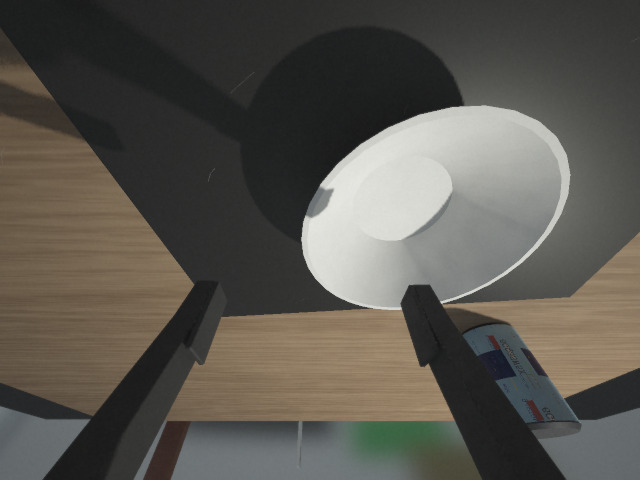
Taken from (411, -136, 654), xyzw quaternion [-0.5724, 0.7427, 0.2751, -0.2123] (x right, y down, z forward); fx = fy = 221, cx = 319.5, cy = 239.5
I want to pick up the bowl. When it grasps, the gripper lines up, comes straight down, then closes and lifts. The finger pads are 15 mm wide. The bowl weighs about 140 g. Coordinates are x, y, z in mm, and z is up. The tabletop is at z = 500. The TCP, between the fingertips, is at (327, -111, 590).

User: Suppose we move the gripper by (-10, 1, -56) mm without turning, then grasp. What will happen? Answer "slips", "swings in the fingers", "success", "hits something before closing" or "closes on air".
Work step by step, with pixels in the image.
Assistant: Open fingertips: (257, 233) and (379, 236)
Their height above the table: 34 mm
Way in: clear.
The fingers overlap it by 17 mm from their tips.
Width at the pads: 16 mm
Once gripped, the pads press on it about 20° from head-on.
Weight: about 140 g
Center of mass: (407, 217), 68 mm horizontally from the middle of where it's gripped
That's more twist than the pads can resist.
Answer: swings in the fingers

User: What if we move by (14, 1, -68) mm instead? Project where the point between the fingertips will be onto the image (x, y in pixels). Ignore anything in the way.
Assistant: (309, 196)

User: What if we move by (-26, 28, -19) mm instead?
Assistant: (284, 297)
